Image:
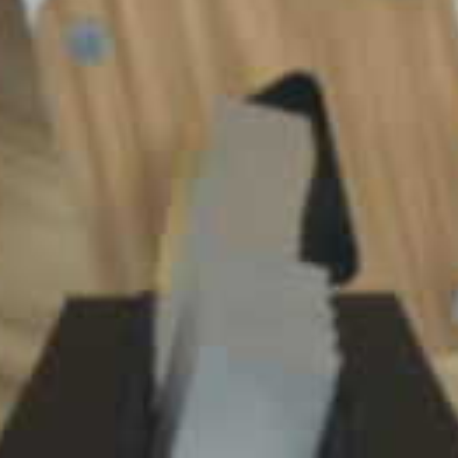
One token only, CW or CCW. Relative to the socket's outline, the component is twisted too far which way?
CW
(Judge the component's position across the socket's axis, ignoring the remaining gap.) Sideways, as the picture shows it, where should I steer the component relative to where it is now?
Further right
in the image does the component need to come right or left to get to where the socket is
right
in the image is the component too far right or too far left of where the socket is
too far left
